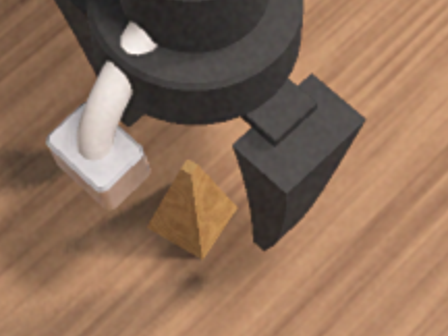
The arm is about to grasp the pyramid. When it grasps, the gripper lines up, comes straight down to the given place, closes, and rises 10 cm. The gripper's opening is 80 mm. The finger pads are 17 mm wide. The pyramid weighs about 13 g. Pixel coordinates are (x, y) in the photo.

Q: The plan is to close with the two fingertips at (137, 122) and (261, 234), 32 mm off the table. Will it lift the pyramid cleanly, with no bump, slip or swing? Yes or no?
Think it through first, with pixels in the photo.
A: Way in: clear.
The fingers overlap it by 23 mm from their tips.
Width at the pads: 17 mm
Once gripped, the pads press on it about 15° from head-on.
Weight: about 13 g
Center of mass: (191, 203), 3 mm horizontally from the middle of where it's gripped
The pads can hold that.
Answer: Yes
